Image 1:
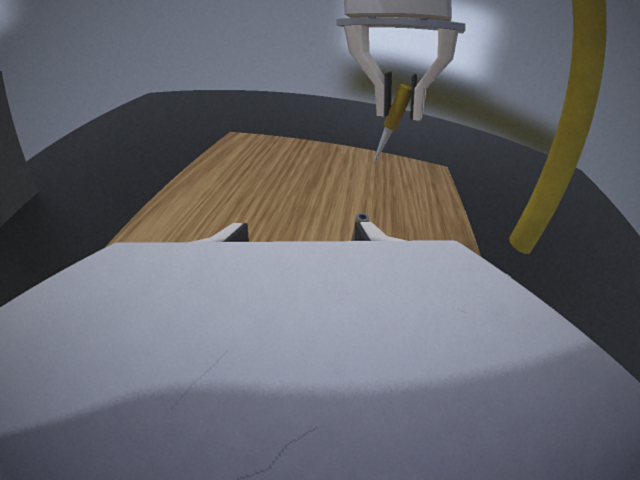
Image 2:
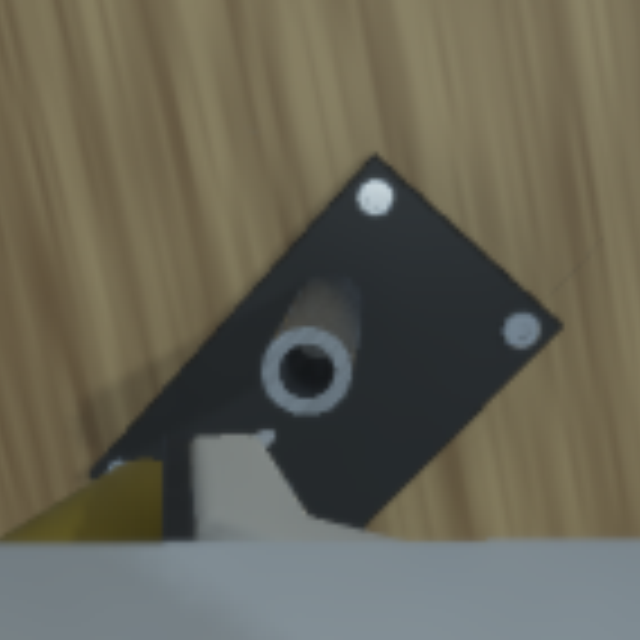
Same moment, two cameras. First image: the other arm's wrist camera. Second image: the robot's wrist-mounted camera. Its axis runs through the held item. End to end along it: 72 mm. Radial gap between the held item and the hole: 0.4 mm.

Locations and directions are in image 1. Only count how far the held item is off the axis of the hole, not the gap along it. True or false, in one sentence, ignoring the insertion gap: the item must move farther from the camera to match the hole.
True, it must move farther from the camera.
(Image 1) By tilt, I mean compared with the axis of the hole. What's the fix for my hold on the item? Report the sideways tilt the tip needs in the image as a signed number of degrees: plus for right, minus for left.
11°
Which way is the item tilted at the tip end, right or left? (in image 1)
Left
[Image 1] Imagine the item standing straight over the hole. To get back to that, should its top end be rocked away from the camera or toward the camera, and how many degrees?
Away from the camera, 2 degrees.
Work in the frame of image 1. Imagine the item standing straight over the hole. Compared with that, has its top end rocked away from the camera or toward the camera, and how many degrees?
Toward the camera, 2 degrees.
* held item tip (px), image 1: (373, 163)
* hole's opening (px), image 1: (362, 216)
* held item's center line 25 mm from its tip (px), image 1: (384, 138)
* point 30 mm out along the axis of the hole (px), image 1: (368, 191)
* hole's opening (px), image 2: (306, 371)
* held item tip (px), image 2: (268, 435)
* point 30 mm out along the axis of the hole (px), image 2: (291, 412)
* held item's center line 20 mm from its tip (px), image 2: (209, 477)
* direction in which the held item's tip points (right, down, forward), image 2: [0.35, -0.26, 0.90]
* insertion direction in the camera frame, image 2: [0.15, -0.28, 0.95]
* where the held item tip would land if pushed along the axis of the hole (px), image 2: (304, 345)
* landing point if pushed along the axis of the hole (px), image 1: (361, 218)
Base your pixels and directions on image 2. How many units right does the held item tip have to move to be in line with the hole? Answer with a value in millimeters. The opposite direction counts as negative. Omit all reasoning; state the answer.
0
